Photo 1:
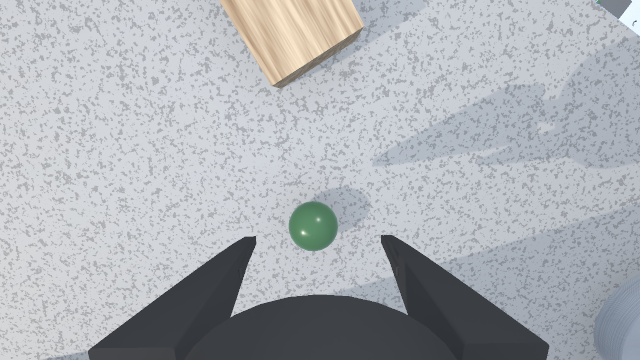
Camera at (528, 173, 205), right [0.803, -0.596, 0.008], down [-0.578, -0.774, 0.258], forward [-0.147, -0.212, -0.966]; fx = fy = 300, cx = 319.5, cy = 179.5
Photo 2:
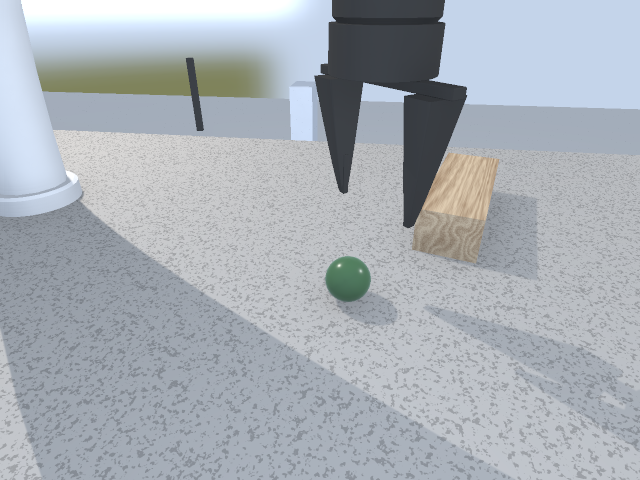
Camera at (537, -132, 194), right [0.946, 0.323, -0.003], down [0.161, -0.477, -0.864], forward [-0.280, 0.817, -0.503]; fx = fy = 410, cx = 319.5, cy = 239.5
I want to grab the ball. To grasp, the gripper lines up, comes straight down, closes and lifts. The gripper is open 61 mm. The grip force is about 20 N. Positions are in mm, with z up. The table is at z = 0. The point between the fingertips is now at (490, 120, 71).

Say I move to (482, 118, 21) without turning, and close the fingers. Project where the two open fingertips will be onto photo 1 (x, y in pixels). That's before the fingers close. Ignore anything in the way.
(263, 213) and (356, 212)

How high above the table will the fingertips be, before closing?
21 mm

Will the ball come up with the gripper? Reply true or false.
false
